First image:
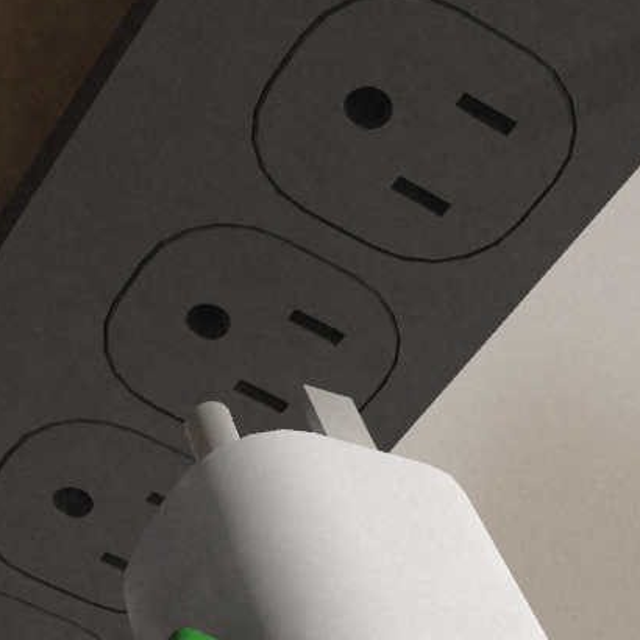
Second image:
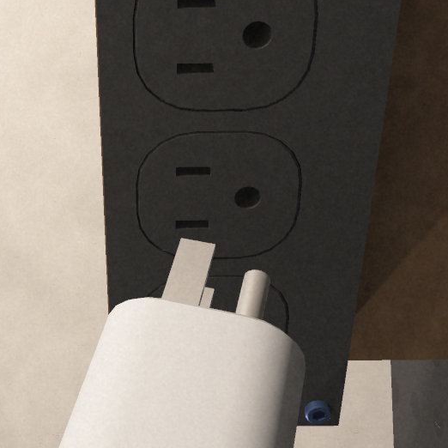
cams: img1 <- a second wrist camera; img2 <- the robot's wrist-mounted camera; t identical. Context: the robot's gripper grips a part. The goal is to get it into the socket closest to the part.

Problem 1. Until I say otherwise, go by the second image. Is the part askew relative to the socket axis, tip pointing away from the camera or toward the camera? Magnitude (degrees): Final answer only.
toward, 10 deg

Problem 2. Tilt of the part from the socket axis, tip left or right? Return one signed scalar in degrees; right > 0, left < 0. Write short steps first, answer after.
Tip at (225, 270)
30 mm back along its center line: (187, 415)
If it were straight, that would be at (244, 394)
The difference has a component of 60.5 px left
At about 6.5 px/mm, that's 60.5 / 6.5 = 9.3 mm
Its tail end leans asin(9.3 / 30) = 18° that way, so its tip points right
Answer: +18

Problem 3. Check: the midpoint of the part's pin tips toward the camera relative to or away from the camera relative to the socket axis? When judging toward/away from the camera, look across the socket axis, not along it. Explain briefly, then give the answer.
The second image: tip at (225, 270), socket at (218, 198)
The first image: tip at (253, 429), socket at (251, 343)
Let g be the gap along the axis, d the offset away from the second image's camera, and s the offset to the right in the second image
s ≈ -0.7 mm
In the second image it looks 13.2 mm out along the axis: 0.55 g + 0.83 d = 13.2
In the first image it looks 8.8 mm out along the axis: 0.64 g - 0.74 d - 0.19 s = 8.8
Solving: g = 18.1 mm, d = 3.9 mm
Answer: away

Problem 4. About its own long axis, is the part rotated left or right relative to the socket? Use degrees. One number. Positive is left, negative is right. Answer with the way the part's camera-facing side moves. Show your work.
Across its tip, its midline runs from (182, 262) to (270, 279)
Matched to the socket, that would run from (182, 262) to (270, 279)
So it's rolled about 0°
Answer: 0
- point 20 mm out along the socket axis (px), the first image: (232, 465)
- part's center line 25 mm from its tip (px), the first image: (323, 602)
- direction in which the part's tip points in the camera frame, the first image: [-0.34, -0.43, 0.83]
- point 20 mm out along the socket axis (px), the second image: (228, 259)
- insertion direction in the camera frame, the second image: [0.01, -0.48, 0.88]
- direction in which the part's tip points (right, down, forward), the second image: [0.28, -0.65, 0.71]
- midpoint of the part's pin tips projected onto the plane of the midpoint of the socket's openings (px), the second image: (217, 214)
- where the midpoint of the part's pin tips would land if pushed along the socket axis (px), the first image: (269, 321)

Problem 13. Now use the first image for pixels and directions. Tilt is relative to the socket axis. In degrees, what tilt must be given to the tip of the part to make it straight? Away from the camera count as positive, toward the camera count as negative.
-5°

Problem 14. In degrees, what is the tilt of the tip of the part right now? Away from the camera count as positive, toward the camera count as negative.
+5°
